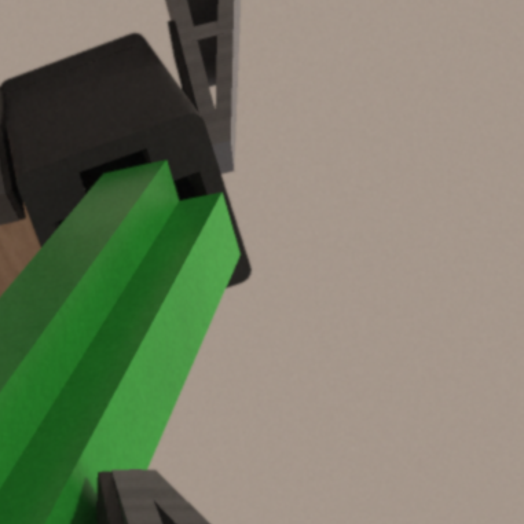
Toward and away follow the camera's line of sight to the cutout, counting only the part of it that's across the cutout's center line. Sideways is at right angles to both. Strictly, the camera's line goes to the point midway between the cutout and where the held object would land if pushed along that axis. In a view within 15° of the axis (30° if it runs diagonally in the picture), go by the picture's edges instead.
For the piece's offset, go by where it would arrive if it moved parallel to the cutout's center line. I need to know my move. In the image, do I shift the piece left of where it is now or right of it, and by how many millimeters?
Left of it, 2.6 mm

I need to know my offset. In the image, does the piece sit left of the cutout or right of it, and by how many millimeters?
Right of it, 2.6 mm

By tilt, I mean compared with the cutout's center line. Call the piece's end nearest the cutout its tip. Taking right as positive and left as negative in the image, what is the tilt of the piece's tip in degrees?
19.5°

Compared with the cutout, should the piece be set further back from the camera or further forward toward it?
Further back

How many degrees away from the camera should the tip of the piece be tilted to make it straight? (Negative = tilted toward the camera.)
-10.2°

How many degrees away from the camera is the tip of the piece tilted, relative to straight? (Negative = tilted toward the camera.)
10.2°

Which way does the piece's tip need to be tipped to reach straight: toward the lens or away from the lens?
Toward the lens, by 10.2°.
